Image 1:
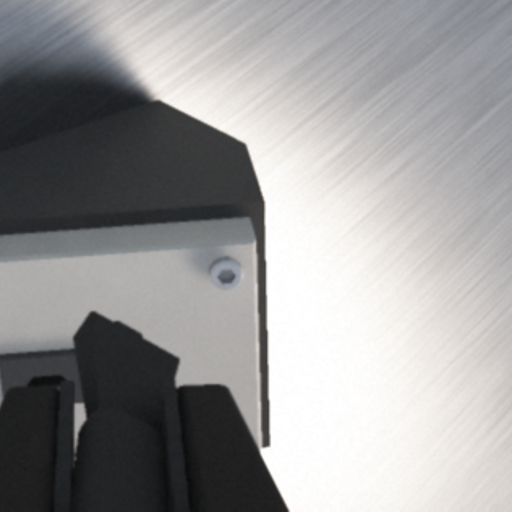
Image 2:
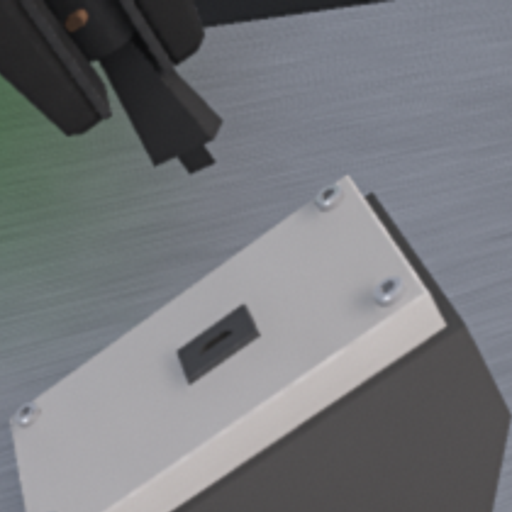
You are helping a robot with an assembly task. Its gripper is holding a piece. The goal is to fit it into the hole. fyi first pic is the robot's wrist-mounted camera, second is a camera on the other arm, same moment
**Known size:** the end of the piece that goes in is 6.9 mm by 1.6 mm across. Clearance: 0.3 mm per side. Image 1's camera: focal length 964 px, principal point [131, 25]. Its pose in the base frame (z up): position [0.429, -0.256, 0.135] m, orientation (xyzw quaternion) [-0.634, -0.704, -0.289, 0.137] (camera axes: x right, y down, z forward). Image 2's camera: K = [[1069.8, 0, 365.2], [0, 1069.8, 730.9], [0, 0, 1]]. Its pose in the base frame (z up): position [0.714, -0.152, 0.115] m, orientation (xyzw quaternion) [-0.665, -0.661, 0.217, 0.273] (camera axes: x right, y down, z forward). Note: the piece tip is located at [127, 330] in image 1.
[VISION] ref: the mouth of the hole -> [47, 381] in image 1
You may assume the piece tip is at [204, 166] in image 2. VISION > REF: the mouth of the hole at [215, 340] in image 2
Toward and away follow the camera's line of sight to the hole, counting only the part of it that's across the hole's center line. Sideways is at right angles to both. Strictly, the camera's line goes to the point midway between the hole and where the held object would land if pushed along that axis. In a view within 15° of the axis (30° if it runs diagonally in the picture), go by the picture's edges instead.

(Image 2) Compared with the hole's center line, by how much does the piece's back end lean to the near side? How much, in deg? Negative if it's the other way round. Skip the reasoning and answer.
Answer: -4
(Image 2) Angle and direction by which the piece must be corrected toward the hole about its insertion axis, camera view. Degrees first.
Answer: 35° counterclockwise
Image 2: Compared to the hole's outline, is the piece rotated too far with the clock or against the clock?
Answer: with
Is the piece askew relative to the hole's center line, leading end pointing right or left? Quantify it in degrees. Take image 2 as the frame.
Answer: right, 2°
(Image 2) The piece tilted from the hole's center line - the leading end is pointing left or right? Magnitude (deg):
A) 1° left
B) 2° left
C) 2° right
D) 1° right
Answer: C
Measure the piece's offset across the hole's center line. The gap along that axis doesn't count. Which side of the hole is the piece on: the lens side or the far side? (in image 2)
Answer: the far side
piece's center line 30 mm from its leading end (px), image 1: [121, 468]
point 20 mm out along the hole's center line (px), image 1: [40, 466]
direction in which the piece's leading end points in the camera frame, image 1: [0.02, -0.26, 0.97]
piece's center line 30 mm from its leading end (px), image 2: [95, 15]
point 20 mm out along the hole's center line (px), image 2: [152, 258]
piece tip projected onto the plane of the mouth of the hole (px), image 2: [253, 240]
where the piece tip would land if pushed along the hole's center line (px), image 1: [124, 266]
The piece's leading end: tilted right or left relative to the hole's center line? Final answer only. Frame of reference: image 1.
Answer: right
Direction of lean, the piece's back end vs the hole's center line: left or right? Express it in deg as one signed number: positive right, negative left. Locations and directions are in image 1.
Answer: -3
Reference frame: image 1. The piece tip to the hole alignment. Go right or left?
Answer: left
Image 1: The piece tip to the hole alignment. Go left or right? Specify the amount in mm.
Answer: left, 13.0 mm
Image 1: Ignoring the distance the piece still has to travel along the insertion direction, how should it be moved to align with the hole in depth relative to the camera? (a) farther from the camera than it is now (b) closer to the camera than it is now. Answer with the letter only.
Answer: a
